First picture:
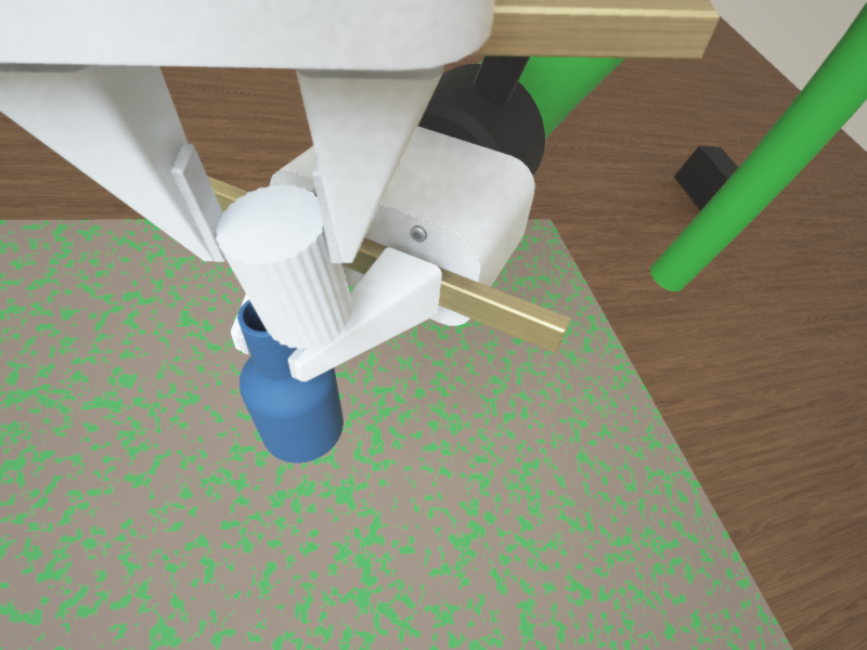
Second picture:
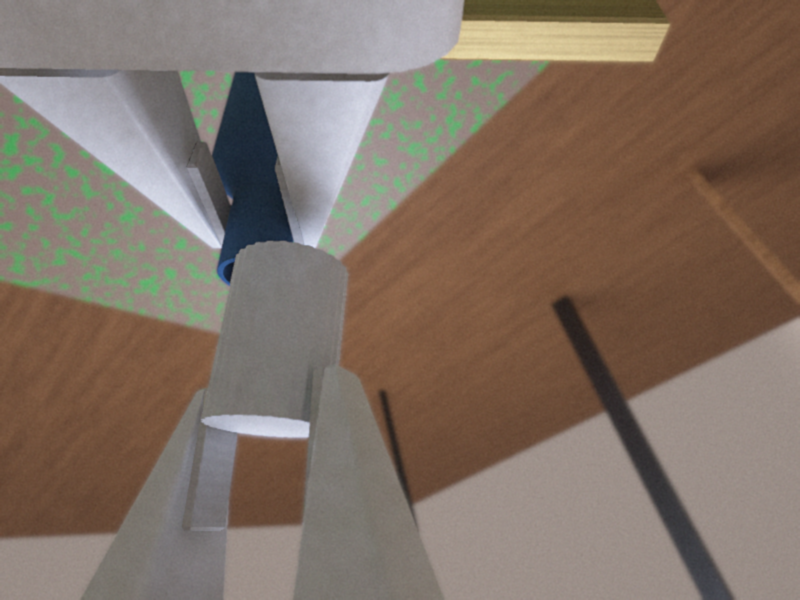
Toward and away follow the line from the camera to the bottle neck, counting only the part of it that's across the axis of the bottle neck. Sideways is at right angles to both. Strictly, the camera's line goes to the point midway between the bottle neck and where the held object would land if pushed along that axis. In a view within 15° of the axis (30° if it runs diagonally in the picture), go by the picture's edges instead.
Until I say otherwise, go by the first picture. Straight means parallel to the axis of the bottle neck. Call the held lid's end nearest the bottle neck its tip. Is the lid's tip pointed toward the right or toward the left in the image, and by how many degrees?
Toward the right, 7°
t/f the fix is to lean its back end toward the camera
false
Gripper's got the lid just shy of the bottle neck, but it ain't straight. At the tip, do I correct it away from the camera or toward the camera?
Toward
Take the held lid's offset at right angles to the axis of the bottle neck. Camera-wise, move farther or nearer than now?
Farther
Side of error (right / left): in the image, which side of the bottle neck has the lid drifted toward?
Right
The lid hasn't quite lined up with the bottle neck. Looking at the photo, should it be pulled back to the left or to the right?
It should be pulled back to the left.
